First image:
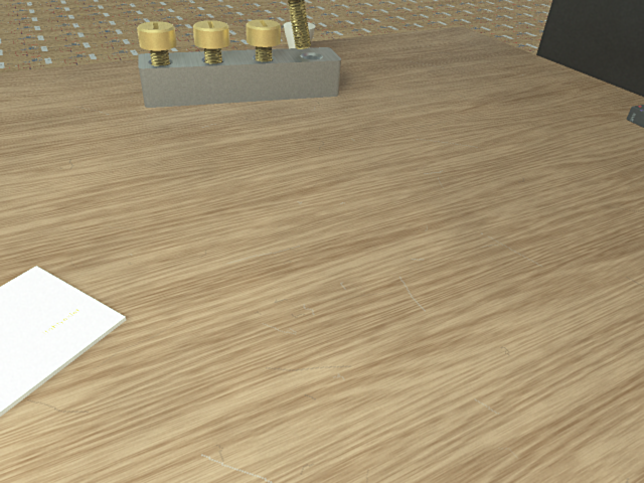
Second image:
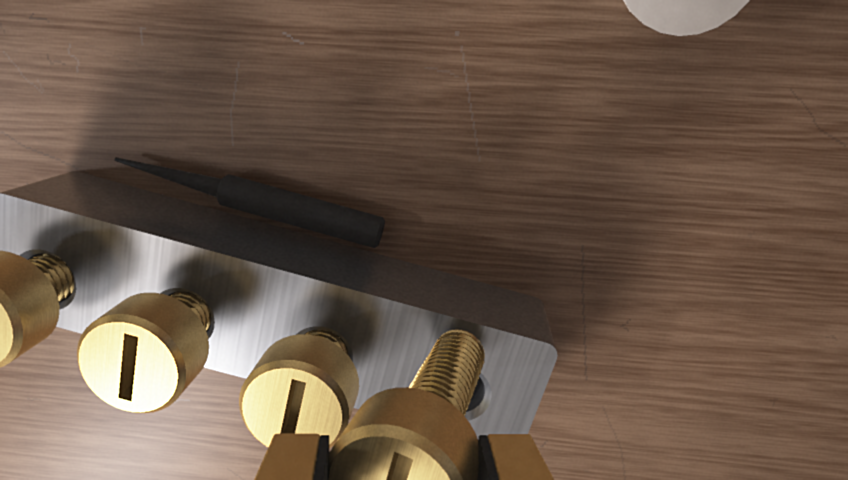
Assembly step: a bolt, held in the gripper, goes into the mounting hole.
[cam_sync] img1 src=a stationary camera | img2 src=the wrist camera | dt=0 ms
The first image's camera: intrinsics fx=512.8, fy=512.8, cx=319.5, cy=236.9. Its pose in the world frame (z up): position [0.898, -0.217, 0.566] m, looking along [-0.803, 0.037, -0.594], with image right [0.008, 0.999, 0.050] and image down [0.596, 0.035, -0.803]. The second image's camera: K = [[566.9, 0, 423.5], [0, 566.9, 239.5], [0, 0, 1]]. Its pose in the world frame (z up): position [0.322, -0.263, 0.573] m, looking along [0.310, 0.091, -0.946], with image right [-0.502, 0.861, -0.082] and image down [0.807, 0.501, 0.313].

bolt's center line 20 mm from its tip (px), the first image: (299, 25)
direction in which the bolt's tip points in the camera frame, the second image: [0.27, -0.27, 0.92]
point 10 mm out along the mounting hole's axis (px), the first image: (312, 45)
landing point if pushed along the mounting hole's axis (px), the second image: (460, 345)
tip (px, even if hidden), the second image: (459, 352)
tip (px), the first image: (303, 46)

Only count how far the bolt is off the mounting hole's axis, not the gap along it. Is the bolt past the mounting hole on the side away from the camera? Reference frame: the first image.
Yes

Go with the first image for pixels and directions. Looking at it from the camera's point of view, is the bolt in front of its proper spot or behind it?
behind
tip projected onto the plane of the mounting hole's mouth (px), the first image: (303, 50)

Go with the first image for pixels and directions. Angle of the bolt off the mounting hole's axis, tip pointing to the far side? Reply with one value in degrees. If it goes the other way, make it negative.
4

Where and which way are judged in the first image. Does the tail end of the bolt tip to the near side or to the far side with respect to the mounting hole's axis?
near side
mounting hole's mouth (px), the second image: (458, 393)
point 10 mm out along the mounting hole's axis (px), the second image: (457, 412)
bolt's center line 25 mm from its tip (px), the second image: (439, 395)

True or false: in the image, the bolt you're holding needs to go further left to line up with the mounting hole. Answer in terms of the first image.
False

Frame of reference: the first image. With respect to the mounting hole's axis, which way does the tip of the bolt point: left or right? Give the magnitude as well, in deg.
11° right

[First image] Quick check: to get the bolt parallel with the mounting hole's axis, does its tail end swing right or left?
right
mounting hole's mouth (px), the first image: (311, 56)
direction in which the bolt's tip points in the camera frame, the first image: [0.13, 0.75, 0.64]
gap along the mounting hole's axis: 4.2 mm
